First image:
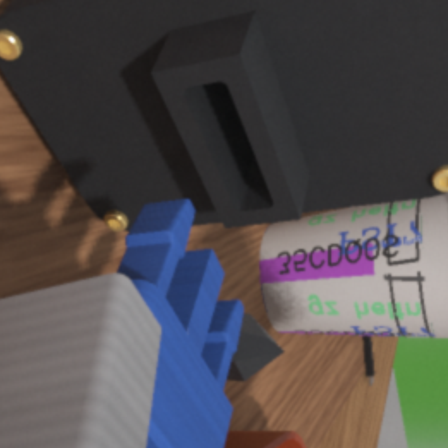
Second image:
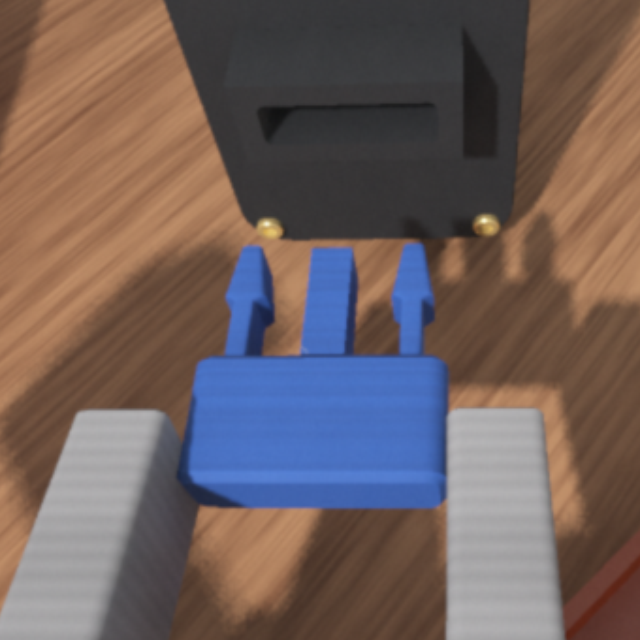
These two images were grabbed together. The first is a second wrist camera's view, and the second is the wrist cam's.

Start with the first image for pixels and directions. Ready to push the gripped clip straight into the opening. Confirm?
Yes. It's lined up and straight, so guide it straight in.

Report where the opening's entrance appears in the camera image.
(231, 152)

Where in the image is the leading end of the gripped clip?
(197, 260)

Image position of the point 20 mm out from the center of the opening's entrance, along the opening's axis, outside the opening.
(207, 228)

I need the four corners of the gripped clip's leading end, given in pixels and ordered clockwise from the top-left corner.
(142, 204), (189, 198), (245, 310), (203, 312)

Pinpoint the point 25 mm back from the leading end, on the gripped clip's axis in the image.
(154, 391)

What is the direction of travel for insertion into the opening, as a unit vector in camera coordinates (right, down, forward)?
[0.18, -0.78, 0.60]

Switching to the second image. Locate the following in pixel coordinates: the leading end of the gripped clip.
(336, 261)

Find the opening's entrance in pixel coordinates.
(349, 124)

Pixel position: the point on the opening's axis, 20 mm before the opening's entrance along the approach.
(340, 221)

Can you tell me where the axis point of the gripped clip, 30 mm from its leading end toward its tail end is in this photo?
(318, 458)

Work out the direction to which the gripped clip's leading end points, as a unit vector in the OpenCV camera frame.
[0.02, -0.86, 0.51]

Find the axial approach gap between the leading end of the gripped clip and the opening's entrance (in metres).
0.027 m

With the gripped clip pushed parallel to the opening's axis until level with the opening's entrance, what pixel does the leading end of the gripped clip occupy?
(348, 124)

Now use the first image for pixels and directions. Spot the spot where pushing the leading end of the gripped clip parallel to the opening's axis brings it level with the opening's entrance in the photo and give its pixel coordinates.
(231, 151)

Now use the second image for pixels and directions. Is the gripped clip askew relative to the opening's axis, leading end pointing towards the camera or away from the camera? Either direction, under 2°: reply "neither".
neither
